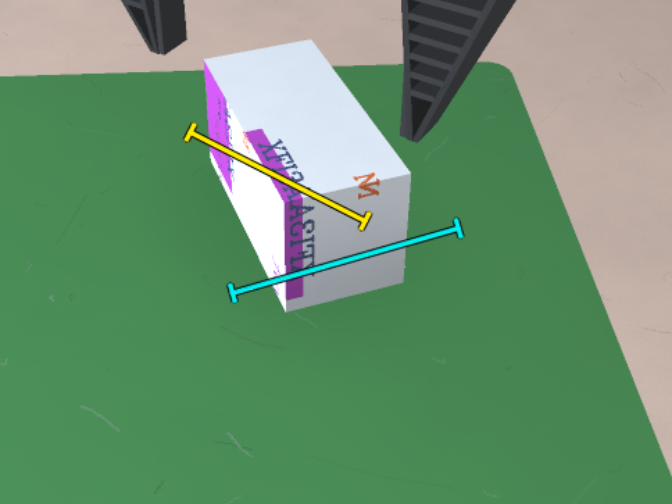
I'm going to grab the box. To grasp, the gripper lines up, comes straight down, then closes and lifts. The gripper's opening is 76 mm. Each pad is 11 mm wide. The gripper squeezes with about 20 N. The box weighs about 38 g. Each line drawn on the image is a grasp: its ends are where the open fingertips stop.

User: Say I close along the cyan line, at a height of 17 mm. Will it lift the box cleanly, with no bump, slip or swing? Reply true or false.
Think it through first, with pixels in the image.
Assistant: Open fingertips: (232, 293) and (458, 228)
Way in: clear.
The fingers overlap it by 26 mm from their tips.
Width at the pads: 39 mm
Once gripped, the pads press on it head-on.
Weight: about 38 g
Center of mass: (299, 166), 42 mm horizontally from the middle of where it's gripped
The pads can hold that.
Answer: true
